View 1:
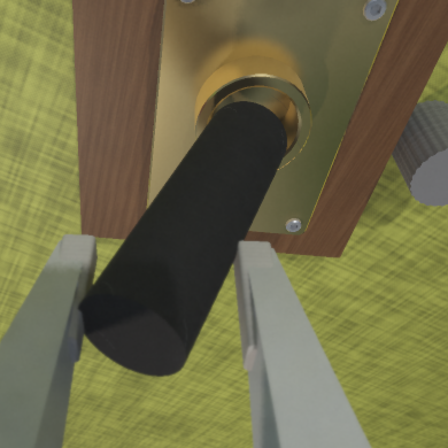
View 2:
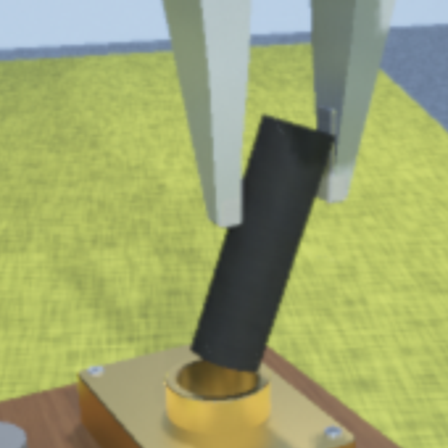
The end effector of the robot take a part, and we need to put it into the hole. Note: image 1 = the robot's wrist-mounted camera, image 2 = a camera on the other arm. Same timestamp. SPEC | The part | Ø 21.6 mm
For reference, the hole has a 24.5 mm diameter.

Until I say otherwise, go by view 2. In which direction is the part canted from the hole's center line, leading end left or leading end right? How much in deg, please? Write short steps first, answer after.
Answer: Leading end at (224, 358)
50 mm back along its center line: (276, 195)
If it were straight, that would be at (220, 195)
The difference has a component of 56.8 px right
At about 3.58 px/mm, that's 56.8 / 3.58 = 15.9 mm
Its tail end leans asin(15.9 / 50) = 19° that way, so its leading end points left
=> left, 19 degrees
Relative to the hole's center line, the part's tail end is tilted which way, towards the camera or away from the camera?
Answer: away
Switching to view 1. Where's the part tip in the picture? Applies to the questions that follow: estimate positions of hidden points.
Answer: (246, 140)
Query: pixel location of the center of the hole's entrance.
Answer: (252, 130)
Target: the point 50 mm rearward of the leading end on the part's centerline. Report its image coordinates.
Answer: (174, 262)
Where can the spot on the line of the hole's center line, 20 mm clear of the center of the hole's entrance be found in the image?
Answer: (260, 174)
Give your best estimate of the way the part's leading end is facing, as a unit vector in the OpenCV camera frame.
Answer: [0.41, -0.67, 0.62]
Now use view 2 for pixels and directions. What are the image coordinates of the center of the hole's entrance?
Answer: (217, 376)
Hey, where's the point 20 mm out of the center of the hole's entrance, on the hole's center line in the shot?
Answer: (215, 314)
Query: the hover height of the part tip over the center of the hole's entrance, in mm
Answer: 5.5 mm
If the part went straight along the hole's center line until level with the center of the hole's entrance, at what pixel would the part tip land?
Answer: (225, 375)
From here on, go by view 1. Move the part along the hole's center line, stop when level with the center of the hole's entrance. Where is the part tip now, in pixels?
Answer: (244, 129)
